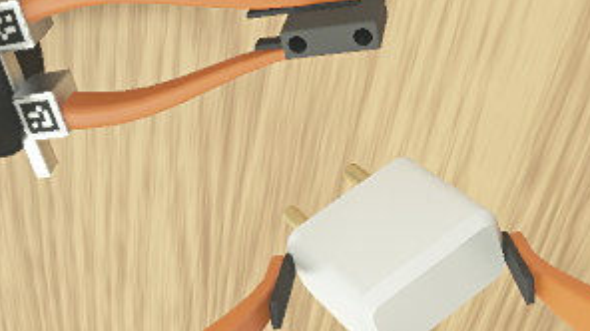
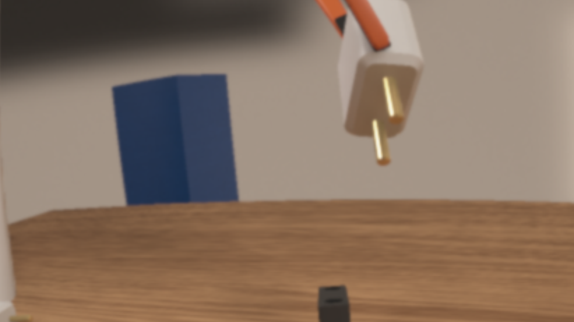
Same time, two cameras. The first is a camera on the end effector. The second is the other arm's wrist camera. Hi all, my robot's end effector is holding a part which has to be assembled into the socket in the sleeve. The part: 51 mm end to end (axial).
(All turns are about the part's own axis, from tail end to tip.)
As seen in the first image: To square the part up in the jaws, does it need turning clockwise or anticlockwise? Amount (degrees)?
14° clockwise
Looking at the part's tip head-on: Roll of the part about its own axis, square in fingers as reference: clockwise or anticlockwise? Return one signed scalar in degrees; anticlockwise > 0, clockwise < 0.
-14
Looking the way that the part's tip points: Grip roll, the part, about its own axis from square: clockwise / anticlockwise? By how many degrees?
14° anticlockwise
